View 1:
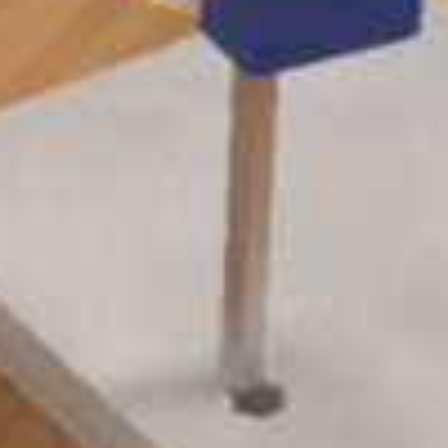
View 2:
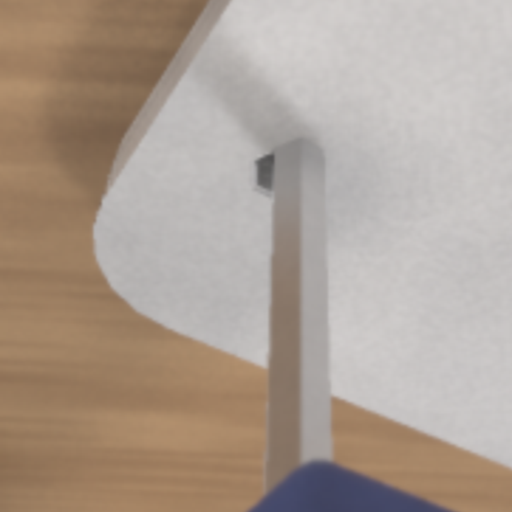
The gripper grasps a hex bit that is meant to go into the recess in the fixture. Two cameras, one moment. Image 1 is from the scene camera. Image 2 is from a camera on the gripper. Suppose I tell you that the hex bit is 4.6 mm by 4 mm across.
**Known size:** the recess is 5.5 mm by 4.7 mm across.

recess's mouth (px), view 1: (258, 398)
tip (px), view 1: (241, 380)
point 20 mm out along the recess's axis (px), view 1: (260, 216)
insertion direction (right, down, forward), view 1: [0.02, 0.71, 0.70]
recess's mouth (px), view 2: (283, 176)
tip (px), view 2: (298, 157)
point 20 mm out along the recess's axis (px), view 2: (259, 360)
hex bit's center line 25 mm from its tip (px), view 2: (298, 400)
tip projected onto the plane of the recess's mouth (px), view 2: (299, 154)
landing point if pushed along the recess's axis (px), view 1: (241, 383)

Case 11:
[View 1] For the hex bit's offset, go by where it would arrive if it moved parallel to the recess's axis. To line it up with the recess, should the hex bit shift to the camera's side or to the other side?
the camera's side

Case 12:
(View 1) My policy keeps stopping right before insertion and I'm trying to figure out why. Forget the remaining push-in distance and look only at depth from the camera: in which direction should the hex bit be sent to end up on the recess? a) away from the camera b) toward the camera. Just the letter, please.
b

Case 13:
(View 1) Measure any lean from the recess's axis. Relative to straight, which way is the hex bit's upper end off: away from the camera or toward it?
Its upper end is off away from the camera.

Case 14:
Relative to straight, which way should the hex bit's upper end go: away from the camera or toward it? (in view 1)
Its upper end should go toward the camera.

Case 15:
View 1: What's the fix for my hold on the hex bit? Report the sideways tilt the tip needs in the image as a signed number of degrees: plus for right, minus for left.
2°

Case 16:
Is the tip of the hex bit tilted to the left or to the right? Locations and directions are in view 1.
The tip is tilted to the left.

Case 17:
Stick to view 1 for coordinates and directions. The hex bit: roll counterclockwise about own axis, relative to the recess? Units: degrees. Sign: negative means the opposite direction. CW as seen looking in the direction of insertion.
-5
